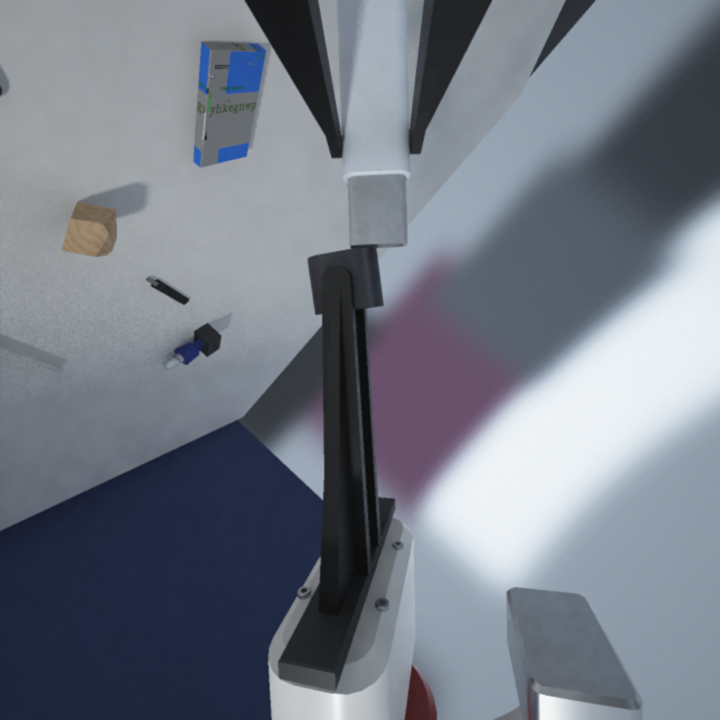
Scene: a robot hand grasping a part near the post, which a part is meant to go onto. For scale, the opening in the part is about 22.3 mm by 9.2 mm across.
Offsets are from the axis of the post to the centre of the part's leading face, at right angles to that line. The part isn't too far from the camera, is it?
Yes, it is.

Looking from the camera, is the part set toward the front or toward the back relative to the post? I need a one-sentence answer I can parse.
It is set toward the back.

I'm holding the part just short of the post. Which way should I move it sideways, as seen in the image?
Right.

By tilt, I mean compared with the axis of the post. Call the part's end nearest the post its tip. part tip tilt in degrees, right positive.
-6

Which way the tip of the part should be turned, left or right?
It should be turned to the right.

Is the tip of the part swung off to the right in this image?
No.
